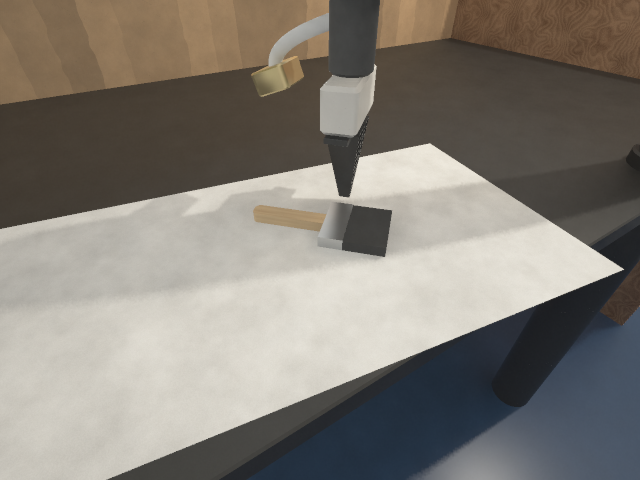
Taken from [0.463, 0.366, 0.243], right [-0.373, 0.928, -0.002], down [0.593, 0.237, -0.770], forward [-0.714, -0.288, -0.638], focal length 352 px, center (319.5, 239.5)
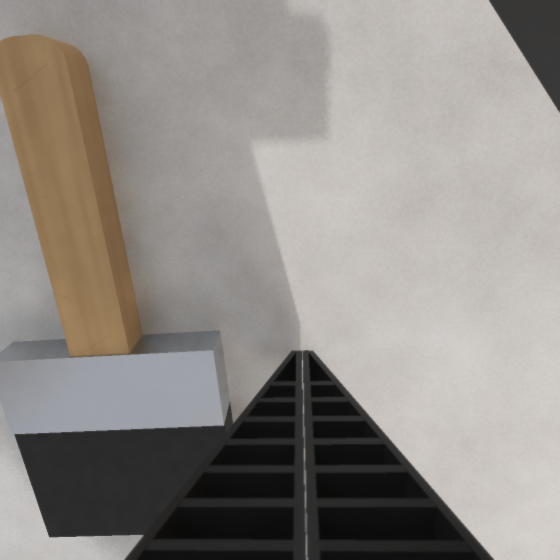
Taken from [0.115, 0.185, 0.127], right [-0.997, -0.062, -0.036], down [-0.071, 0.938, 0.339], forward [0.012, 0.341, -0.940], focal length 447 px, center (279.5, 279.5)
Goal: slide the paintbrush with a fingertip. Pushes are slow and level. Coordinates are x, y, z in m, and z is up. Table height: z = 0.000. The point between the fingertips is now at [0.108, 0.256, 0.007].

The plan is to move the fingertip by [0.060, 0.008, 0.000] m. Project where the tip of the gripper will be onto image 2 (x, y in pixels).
[109, 378]

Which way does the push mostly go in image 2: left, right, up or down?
left

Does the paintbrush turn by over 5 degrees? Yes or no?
No

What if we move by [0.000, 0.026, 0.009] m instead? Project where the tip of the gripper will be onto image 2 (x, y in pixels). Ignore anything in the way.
[296, 459]

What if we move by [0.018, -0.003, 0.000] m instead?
[244, 355]
